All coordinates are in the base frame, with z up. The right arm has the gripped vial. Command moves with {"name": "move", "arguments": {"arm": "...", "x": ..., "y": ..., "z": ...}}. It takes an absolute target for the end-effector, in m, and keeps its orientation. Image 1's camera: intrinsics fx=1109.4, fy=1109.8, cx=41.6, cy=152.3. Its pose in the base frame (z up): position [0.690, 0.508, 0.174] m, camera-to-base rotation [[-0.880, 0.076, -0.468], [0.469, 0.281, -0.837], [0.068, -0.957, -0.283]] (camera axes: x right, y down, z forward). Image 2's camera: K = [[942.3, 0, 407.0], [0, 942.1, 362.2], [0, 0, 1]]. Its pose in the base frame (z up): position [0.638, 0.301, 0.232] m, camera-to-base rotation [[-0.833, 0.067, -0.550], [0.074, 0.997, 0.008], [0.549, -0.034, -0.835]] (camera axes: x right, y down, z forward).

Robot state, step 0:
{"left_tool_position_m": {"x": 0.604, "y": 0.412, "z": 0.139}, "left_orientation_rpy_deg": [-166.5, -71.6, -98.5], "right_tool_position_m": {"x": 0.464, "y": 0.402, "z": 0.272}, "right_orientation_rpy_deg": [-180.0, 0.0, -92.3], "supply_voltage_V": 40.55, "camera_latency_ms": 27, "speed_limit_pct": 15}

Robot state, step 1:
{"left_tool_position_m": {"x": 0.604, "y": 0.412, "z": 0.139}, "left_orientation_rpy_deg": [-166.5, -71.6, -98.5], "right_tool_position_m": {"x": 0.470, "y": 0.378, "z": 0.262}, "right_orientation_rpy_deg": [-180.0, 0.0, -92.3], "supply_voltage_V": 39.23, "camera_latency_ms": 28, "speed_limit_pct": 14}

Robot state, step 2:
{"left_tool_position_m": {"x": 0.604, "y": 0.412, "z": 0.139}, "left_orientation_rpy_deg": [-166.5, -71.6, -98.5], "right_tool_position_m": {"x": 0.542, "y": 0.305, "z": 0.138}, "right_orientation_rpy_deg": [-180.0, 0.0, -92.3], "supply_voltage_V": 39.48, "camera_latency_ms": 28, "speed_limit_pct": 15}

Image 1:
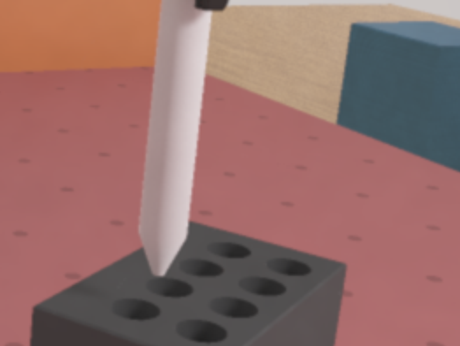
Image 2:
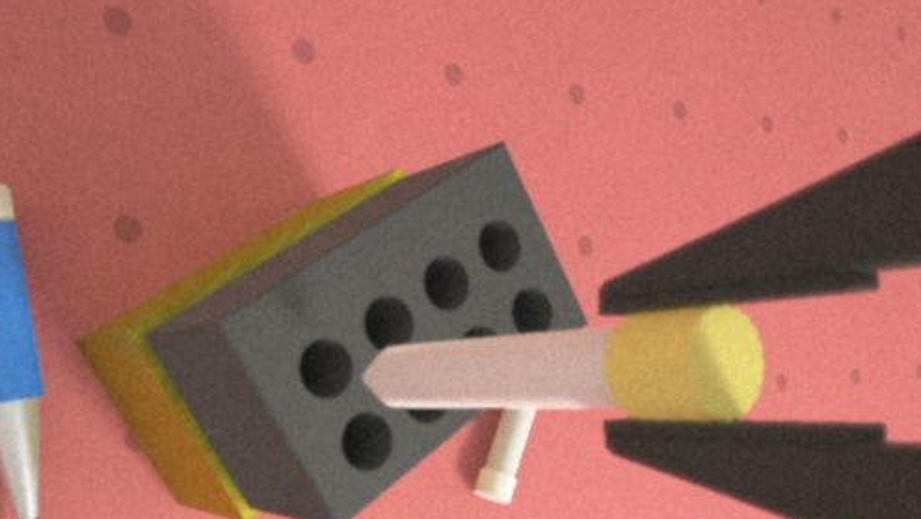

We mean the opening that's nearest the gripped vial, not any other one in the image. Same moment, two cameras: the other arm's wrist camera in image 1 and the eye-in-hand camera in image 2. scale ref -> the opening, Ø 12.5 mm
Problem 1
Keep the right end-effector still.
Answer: {"name": "move", "arguments": {"arm": "right", "x": 0.542, "y": 0.305, "z": 0.138}}

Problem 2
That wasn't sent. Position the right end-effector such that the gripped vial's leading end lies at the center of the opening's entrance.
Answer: {"name": "move", "arguments": {"arm": "right", "x": 0.546, "y": 0.303, "z": 0.128}}

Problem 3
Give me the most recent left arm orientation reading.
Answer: [-166.5, -71.6, -98.5]

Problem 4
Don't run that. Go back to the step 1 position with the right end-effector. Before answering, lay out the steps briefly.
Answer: Now at {"x": 0.542, "y": 0.305, "z": 0.138}
Move by {"x": -0.072, "y": 0.073, "z": 0.124}
x: 0.542 - 0.072 = 0.470
y: 0.305 + 0.073 = 0.378
z: 0.138 + 0.124 = 0.262
Answer: {"name": "move", "arguments": {"arm": "right", "x": 0.470, "y": 0.378, "z": 0.262}}
